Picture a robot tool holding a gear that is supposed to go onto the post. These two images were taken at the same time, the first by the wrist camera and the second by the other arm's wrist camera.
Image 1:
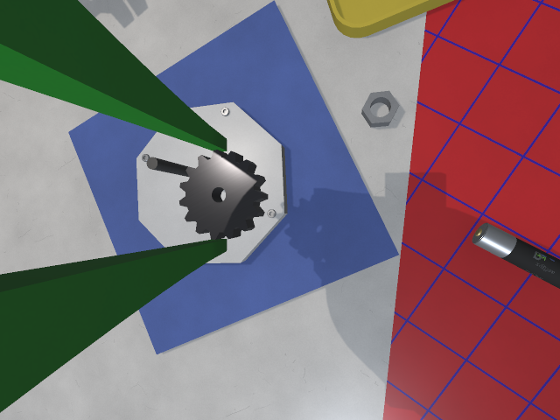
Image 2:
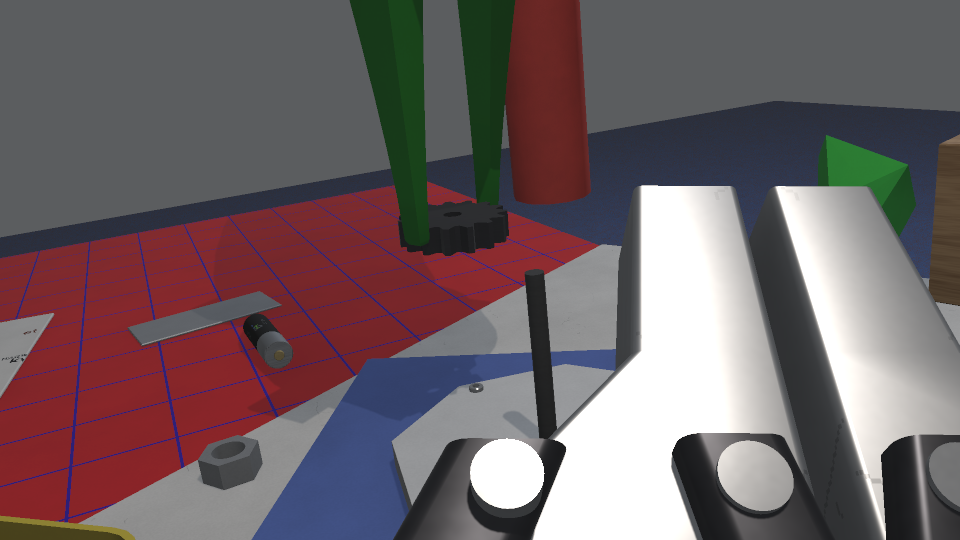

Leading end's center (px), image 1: (227, 195)
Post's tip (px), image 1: (152, 163)
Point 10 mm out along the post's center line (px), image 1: (138, 159)
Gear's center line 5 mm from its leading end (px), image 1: (222, 195)
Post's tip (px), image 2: (534, 272)
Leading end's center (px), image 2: (454, 239)
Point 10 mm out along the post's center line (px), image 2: (531, 241)
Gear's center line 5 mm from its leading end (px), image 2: (453, 225)
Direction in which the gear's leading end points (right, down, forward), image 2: [0.07, 0.95, 0.32]
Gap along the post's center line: 3 mm
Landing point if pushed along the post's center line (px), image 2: (455, 248)
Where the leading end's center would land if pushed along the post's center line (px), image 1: (230, 196)
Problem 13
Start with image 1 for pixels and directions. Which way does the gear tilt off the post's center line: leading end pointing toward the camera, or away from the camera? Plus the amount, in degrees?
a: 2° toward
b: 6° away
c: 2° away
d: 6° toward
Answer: a
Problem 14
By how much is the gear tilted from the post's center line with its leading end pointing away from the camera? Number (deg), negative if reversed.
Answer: -2
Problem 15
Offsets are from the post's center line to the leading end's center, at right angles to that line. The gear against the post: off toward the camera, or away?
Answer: toward the camera
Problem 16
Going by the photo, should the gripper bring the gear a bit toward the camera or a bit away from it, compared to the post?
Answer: A bit away from the camera, 44 mm.
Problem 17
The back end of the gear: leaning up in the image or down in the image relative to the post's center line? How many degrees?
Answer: 0°
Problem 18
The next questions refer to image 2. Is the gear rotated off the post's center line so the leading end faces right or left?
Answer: Left
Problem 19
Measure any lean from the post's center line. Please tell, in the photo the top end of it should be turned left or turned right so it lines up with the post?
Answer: left
